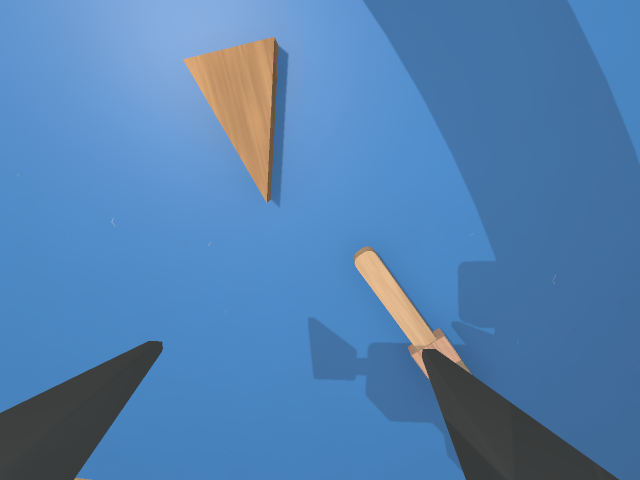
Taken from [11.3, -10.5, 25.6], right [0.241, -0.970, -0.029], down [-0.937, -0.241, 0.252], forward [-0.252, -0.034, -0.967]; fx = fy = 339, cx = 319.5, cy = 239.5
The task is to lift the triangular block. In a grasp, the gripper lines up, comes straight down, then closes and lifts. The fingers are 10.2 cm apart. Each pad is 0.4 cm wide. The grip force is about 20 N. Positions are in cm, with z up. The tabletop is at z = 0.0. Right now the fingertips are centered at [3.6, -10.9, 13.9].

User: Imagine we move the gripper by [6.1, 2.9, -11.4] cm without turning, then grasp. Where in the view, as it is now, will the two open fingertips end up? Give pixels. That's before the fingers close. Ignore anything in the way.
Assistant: [212, 163] and [364, 165]

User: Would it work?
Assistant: No.

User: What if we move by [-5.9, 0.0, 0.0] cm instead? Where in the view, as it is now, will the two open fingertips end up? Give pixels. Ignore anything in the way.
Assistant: [145, 460] and [378, 469]

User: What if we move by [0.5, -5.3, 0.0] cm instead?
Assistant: [294, 365] and [555, 373]

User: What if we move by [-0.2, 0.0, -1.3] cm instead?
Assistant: [176, 331] and [412, 338]

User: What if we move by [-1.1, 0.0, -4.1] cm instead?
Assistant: [197, 319] and [394, 324]
